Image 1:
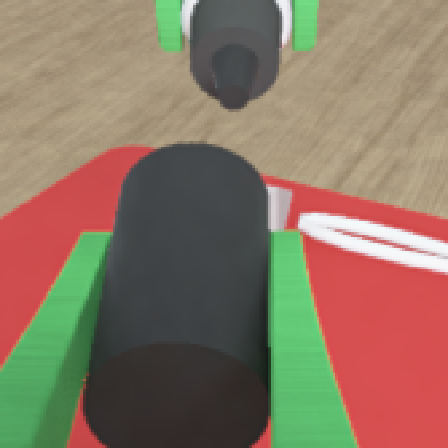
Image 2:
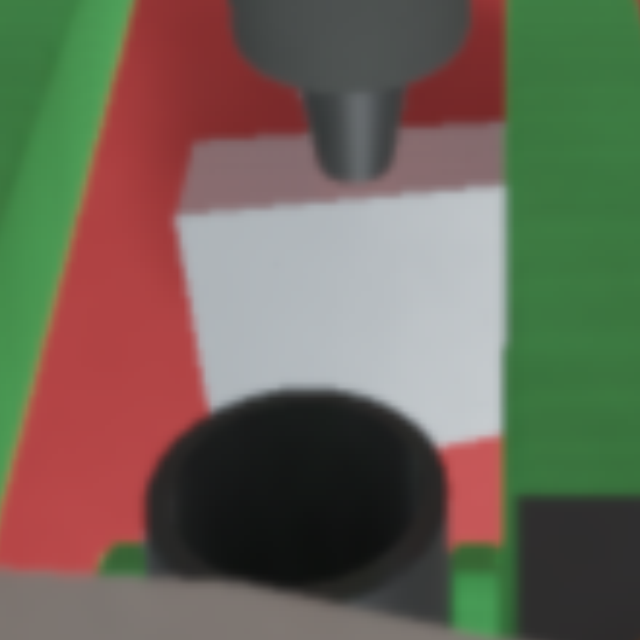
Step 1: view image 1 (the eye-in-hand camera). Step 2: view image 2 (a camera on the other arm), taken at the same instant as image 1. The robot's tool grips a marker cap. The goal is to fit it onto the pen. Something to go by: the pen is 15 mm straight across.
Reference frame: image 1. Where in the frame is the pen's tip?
(233, 97)
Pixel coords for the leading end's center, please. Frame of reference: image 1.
(194, 202)
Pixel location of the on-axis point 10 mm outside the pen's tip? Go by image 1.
(231, 136)
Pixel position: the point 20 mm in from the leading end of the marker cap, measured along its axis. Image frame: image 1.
(185, 311)
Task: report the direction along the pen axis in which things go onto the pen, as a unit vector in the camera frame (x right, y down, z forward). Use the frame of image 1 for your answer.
[-0.01, -0.56, 0.83]
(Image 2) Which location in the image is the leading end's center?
(296, 489)
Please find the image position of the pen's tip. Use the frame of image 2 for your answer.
(355, 160)
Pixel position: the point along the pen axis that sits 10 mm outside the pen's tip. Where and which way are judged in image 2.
(359, 300)
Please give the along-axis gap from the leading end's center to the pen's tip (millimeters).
24.6
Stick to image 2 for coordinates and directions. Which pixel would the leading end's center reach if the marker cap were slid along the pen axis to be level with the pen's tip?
(281, 158)
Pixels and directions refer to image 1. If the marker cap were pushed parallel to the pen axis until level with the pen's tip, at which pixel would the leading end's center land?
(203, 99)
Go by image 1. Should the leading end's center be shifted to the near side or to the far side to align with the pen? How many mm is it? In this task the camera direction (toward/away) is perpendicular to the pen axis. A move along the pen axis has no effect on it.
0.5 mm to the near side
